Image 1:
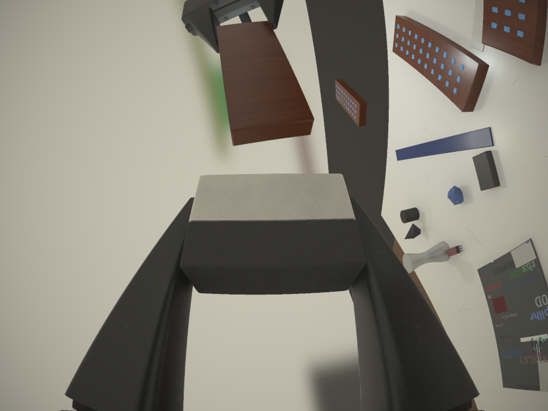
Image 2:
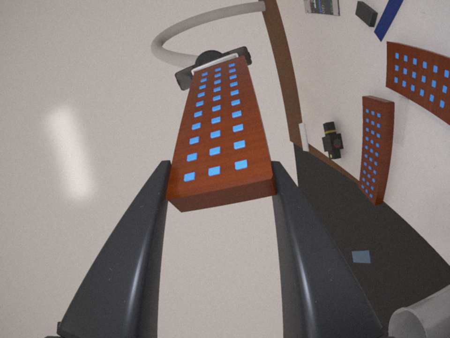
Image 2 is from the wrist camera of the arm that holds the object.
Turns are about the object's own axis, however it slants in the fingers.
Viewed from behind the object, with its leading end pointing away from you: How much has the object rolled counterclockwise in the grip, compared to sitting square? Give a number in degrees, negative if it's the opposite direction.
21
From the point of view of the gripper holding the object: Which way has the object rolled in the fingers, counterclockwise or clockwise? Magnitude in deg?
Counterclockwise, 21 degrees
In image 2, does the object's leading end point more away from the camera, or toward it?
Away
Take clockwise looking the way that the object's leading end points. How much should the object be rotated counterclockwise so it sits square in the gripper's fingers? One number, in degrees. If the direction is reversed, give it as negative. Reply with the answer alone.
-21
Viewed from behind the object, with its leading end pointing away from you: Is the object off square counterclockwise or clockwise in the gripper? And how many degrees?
Counterclockwise, 21 degrees
